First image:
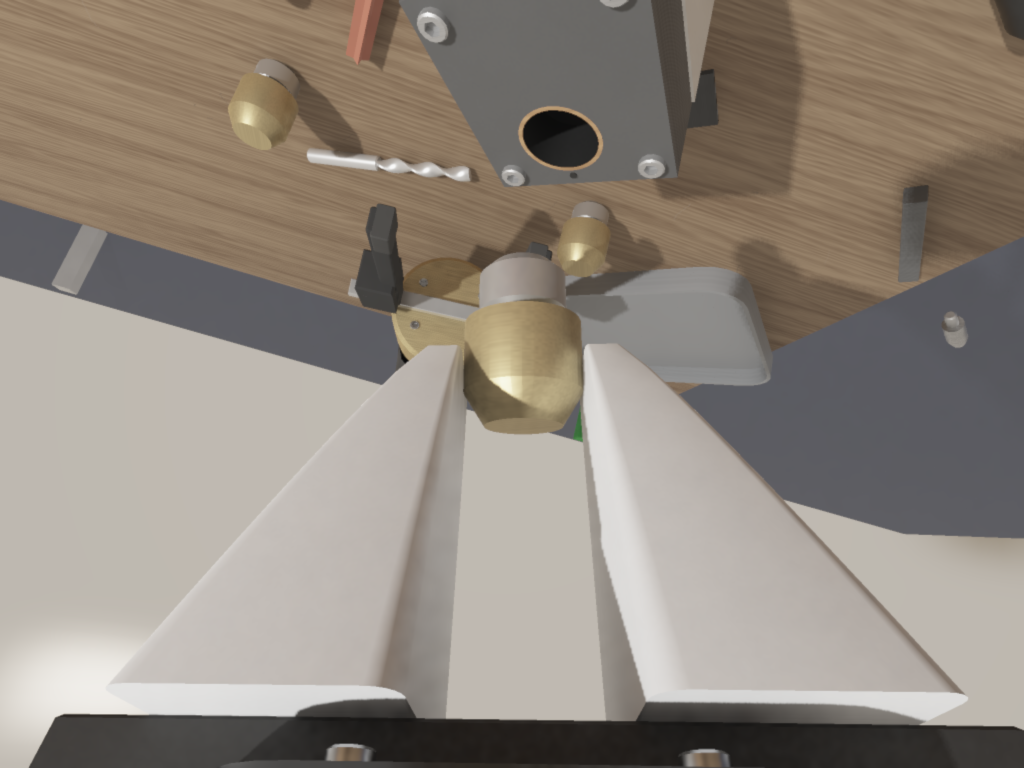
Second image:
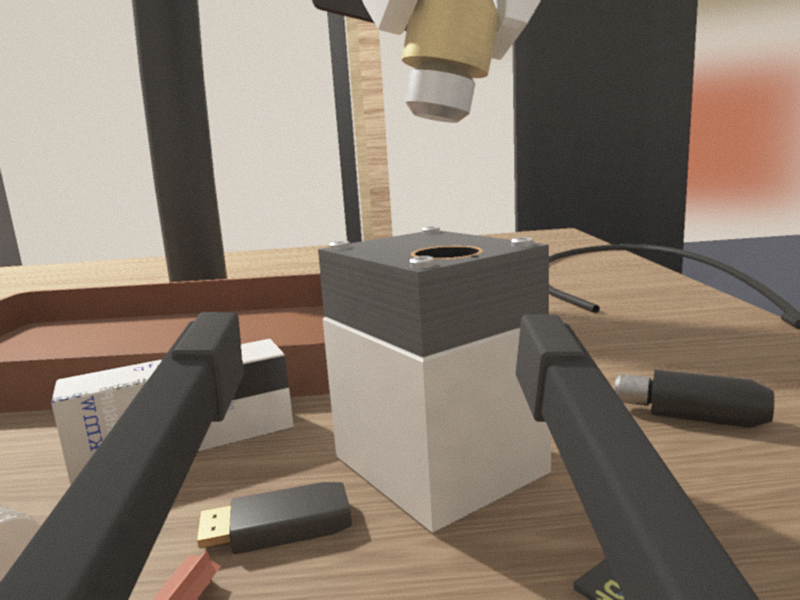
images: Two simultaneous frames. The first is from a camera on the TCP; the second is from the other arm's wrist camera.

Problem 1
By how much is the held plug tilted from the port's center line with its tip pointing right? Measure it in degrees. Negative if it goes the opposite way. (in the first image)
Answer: -14
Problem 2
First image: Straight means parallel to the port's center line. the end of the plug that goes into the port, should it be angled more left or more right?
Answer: right
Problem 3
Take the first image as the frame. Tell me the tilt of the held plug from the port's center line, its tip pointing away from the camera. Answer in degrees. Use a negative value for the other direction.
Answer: 2
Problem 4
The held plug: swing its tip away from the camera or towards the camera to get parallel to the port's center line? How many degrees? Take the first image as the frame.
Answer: towards, 2°
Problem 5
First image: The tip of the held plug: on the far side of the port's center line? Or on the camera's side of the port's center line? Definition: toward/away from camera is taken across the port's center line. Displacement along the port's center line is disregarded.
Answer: camera's side
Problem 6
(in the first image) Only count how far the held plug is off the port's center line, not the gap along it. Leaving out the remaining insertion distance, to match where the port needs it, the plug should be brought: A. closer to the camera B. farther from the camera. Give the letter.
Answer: B
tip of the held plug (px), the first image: (522, 267)
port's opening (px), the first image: (560, 140)
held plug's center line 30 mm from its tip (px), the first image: (523, 397)
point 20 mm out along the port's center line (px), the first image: (541, 208)
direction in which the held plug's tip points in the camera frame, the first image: [0.00, -0.96, 0.27]
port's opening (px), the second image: (446, 252)
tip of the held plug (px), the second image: (435, 118)
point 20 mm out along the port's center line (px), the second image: (443, 184)
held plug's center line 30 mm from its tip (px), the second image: (455, 8)
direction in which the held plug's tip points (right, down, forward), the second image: [-0.17, 0.97, 0.20]
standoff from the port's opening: 38.6 mm
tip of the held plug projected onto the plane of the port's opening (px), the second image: (441, 250)
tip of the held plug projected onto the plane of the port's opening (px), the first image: (560, 128)
